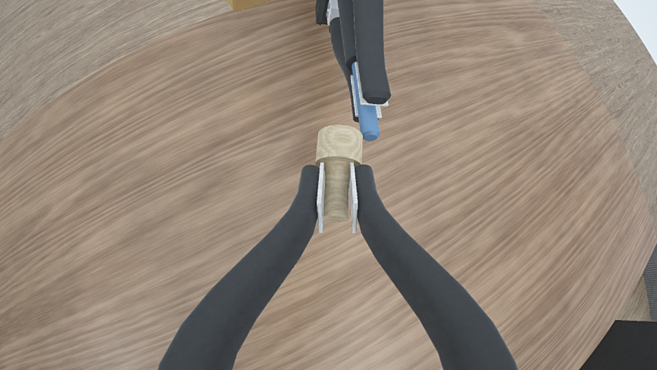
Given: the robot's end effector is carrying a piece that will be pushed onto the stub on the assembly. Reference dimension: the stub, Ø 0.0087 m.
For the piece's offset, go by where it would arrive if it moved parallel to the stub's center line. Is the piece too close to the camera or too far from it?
Too close

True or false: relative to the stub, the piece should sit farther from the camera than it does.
True

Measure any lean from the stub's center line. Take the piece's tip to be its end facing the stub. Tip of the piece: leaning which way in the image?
Right

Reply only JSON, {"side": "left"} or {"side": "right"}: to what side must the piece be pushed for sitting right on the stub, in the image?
{"side": "right"}
